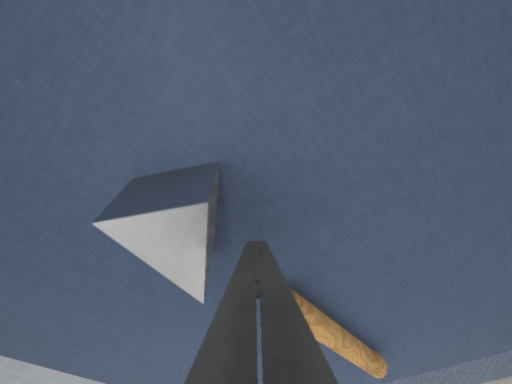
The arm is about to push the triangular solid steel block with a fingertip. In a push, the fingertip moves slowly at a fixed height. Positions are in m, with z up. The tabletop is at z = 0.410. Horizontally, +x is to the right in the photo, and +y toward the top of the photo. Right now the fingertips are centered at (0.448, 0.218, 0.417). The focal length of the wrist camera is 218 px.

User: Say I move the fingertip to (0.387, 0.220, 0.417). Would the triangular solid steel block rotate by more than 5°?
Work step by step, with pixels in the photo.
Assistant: The push goes from (256, 242) to (159, 242).
In the photo, it goes mostly left.
The center of mass is at (182, 223). Projected to the push's height, it's at (187, 210).
The push's line passes below the center of mass.
Pushing left, below the center of mass, turns it clockwise.
Answer: Yes
